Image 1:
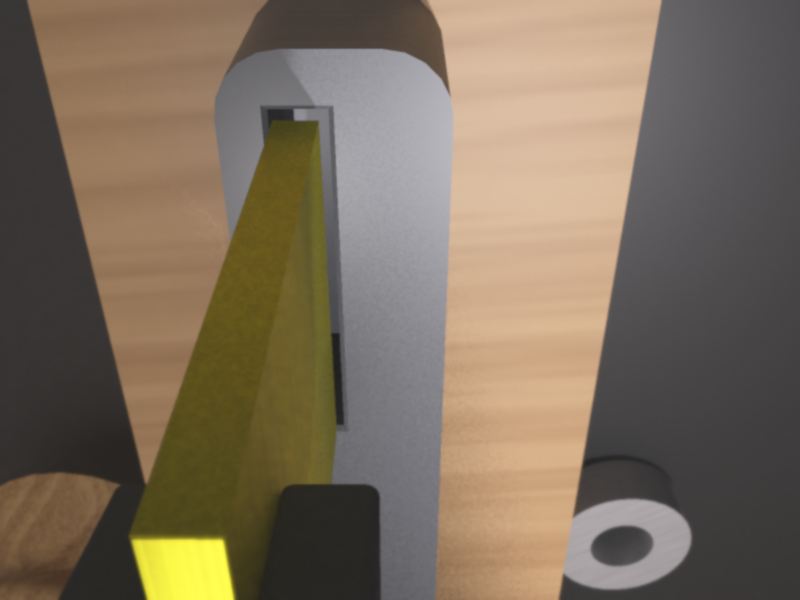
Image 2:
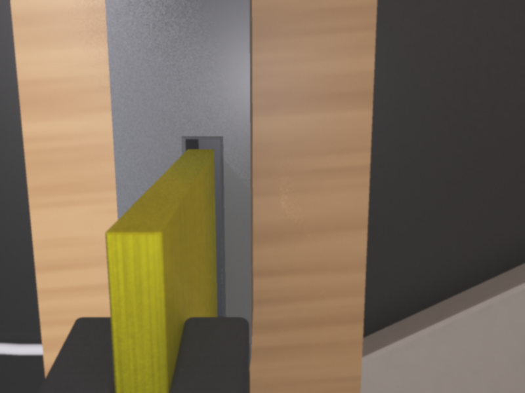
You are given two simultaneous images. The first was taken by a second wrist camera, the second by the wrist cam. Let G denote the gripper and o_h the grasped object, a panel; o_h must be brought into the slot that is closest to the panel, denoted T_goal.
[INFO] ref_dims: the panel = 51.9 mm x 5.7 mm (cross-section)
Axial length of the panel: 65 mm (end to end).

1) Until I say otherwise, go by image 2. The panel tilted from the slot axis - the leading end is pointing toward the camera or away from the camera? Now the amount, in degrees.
0.2° toward
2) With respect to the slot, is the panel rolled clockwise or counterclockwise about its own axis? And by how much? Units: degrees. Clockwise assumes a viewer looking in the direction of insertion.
0.0°
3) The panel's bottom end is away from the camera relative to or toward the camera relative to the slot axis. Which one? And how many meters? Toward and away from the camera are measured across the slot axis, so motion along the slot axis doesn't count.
0.0008 m away
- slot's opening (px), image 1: [310, 289]
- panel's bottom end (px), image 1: [308, 294]
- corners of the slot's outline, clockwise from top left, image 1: [266, 111], [328, 111], [344, 428], [296, 428]
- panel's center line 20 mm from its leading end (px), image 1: [292, 386]
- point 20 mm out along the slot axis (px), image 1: [295, 378]
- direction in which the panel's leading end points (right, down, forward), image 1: [0.00, -0.56, 0.83]
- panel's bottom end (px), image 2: [203, 262]
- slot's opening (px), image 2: [205, 255]
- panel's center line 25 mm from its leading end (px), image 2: [189, 308]
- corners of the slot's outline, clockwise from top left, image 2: [184, 139], [220, 139], [223, 361], [191, 361]
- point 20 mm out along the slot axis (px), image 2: [194, 288]
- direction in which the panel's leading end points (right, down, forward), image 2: [0.00, -0.22, 0.98]
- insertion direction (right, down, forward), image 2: [0.00, -0.21, 0.98]
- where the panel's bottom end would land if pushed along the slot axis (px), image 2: [204, 259]
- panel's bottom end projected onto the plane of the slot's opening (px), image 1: [310, 284]
